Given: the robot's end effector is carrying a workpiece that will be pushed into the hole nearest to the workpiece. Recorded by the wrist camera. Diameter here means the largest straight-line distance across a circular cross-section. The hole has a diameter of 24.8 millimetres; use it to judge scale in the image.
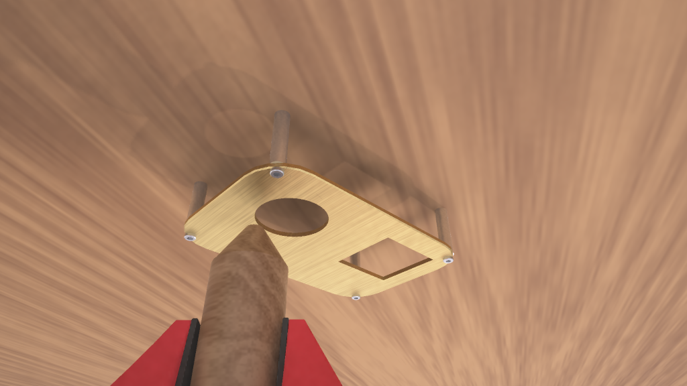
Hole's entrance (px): (291, 218)
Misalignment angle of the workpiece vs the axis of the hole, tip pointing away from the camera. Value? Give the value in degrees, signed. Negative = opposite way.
0
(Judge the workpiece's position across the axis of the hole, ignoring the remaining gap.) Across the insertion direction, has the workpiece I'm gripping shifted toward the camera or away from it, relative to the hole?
It has shifted toward the camera.
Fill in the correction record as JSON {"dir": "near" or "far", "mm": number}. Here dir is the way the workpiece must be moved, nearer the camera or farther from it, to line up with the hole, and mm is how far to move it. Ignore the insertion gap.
{"dir": "far", "mm": 1.4}
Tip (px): (254, 228)
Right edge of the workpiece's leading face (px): (263, 229)
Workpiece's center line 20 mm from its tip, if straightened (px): (248, 287)
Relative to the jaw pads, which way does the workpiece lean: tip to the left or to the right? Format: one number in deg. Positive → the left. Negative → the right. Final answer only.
0
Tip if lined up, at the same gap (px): (290, 233)
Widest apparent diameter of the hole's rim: 74 px
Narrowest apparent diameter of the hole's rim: 39 px
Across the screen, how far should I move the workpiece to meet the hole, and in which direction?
11.7 mm to the right
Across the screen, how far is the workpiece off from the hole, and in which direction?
11.7 mm to the left
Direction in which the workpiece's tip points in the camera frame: [-0.01, -0.82, 0.57]
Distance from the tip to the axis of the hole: 11.7 mm
